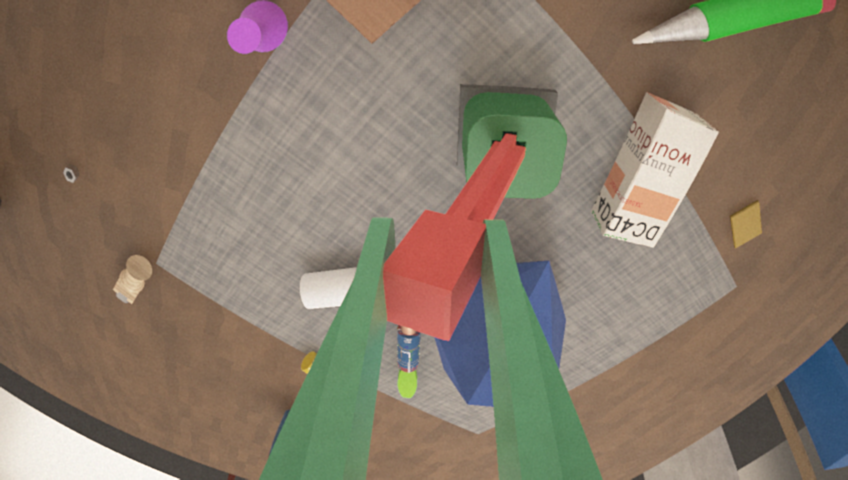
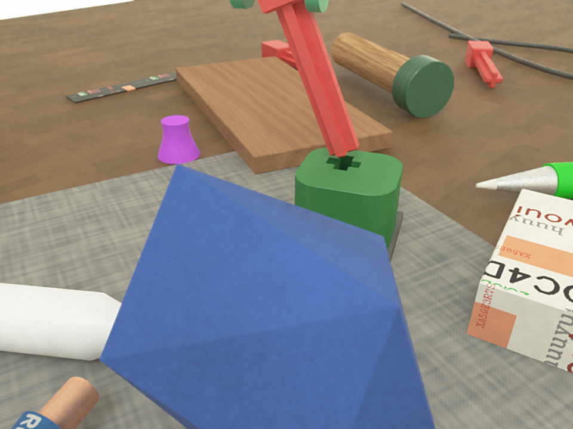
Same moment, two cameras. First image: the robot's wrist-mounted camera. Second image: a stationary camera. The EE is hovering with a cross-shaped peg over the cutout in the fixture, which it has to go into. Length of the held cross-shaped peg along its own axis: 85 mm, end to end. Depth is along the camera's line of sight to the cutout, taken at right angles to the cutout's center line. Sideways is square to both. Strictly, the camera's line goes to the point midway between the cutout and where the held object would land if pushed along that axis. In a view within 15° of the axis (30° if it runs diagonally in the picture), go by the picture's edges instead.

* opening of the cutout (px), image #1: (508, 147)
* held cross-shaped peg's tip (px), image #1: (510, 148)
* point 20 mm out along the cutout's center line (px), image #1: (516, 172)
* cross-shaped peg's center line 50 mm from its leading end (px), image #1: (466, 221)
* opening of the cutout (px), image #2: (343, 162)
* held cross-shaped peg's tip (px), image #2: (345, 151)
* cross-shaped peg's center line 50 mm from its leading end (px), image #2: (300, 27)
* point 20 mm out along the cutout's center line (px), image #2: (346, 114)
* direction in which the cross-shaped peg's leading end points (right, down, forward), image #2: [0.36, 0.84, 0.40]
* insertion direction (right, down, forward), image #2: [0.00, 0.85, 0.53]
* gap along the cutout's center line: 3.9 mm
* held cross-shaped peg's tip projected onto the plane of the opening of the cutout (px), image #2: (344, 160)
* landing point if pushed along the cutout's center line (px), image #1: (508, 143)
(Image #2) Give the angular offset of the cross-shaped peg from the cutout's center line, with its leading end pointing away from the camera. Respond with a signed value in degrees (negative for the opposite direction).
-4
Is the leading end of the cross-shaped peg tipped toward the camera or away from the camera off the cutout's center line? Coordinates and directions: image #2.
toward
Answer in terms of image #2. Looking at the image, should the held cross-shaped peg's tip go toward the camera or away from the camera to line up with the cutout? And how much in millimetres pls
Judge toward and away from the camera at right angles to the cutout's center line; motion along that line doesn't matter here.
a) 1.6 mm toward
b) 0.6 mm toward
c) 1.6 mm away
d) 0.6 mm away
a
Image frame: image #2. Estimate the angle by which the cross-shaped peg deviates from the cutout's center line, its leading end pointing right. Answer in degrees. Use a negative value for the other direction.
22
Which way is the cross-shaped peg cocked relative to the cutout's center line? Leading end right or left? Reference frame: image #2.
right
